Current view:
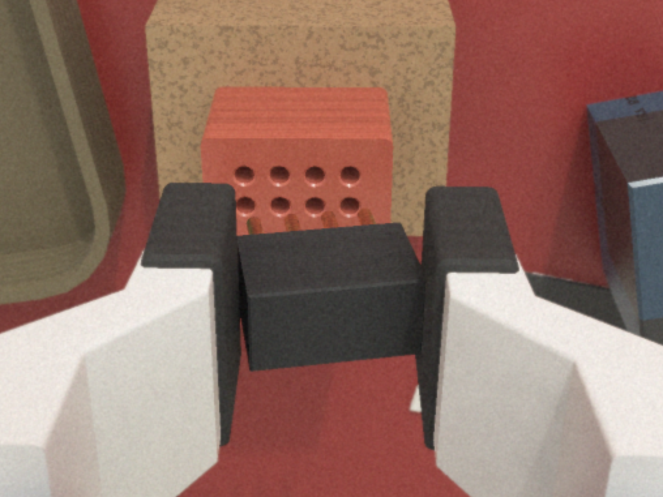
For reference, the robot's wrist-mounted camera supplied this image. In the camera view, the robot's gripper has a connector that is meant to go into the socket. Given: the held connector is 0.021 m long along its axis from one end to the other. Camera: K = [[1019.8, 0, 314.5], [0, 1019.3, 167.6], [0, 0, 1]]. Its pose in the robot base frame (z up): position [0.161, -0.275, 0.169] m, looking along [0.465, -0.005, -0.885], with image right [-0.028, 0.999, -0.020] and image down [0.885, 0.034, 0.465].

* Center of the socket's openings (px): [297, 191]
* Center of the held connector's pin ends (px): [309, 234]
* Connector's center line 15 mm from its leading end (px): [328, 297]
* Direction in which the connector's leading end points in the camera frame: [-0.17, -0.46, 0.87]
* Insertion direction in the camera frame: [0.02, -0.46, 0.89]
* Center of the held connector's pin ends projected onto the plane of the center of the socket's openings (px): [311, 199]
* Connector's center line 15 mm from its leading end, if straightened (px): [306, 297]
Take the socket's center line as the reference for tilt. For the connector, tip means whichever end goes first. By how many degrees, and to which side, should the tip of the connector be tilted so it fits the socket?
11° to the right
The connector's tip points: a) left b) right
a
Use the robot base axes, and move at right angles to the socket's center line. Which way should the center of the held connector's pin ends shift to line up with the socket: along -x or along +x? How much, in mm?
-x, 1.2 mm
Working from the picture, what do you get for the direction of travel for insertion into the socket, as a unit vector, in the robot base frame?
[0.00, 0.00, -1.00]
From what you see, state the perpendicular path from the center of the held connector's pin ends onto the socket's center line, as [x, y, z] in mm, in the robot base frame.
[-1.2, -2.0, 0.0]
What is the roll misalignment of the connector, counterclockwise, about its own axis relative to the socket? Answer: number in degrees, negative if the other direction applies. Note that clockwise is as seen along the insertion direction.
-1
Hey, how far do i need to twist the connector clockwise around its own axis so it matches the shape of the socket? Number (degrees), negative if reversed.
-1
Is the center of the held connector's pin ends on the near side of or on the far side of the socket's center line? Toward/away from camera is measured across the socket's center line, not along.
Far side
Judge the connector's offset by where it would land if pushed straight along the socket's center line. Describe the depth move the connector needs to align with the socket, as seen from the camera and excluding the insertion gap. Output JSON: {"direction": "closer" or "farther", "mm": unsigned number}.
{"direction": "closer", "mm": 1.2}
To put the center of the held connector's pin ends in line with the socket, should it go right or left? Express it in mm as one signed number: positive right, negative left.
-2.1
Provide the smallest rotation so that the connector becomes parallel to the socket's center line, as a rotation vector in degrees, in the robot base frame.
[11, 0, 0]
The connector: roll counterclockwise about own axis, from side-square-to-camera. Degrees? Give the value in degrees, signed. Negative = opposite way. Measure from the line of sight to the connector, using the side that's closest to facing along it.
-15
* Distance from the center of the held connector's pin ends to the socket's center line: 2.4 mm
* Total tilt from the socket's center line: 11 deg
